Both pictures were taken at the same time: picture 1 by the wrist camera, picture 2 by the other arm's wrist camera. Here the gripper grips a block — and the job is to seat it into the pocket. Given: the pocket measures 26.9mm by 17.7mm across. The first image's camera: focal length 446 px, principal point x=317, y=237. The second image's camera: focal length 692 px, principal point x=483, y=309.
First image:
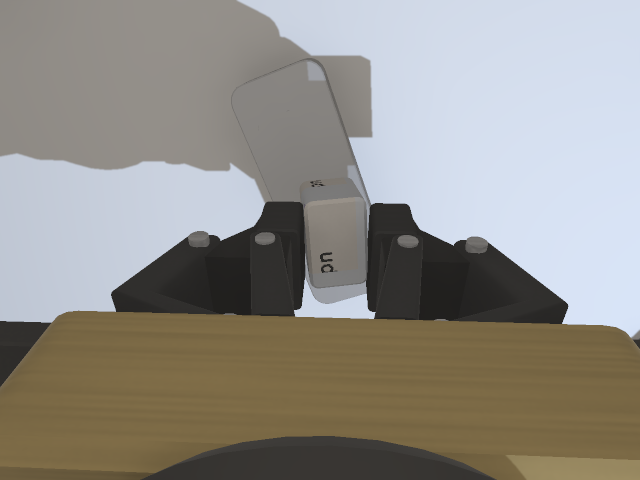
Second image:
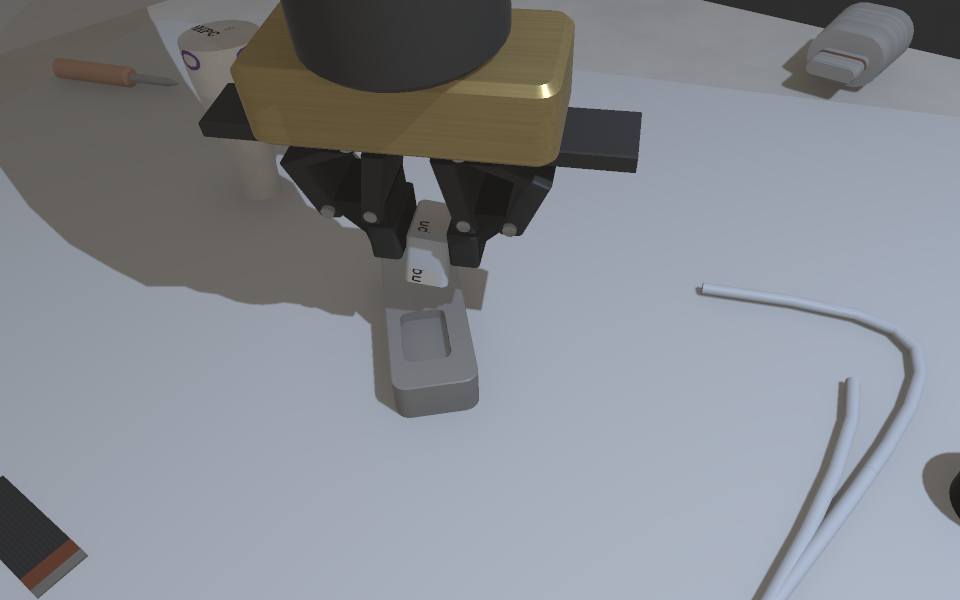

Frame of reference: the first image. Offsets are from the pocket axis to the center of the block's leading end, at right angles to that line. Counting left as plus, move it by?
-1 mm
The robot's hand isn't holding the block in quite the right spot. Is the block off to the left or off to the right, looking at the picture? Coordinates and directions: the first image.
It's off to the left.
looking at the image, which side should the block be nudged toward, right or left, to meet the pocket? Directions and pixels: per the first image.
right
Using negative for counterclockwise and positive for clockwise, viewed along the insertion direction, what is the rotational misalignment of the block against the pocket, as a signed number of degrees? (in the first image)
+16°
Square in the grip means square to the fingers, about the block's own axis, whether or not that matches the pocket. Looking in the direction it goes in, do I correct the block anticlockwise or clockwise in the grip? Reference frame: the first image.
clockwise
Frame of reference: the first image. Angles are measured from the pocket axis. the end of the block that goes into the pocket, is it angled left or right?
left
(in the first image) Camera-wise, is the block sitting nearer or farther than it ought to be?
nearer
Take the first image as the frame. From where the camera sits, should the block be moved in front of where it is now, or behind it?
behind
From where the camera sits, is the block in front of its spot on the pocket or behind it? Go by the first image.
in front
